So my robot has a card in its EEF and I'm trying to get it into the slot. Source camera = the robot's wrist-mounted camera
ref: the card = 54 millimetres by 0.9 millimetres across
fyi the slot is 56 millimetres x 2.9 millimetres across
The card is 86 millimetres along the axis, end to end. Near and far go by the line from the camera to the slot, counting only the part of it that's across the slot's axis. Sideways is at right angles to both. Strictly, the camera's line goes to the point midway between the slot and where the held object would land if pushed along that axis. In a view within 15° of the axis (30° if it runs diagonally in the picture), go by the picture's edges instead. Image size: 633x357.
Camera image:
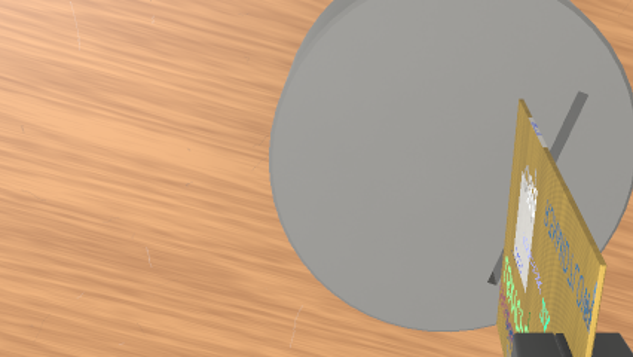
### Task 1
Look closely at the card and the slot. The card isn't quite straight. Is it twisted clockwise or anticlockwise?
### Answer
anticlockwise
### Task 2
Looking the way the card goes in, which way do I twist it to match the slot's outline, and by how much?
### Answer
Clockwise, 19°
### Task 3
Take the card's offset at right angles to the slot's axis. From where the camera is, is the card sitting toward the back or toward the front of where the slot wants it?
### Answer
front
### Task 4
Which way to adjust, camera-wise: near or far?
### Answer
Far.
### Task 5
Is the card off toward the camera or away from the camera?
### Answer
toward the camera
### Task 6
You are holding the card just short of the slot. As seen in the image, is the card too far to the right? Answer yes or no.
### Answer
No
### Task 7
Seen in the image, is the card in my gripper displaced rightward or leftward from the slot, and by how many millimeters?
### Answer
Leftward, 7.9 mm
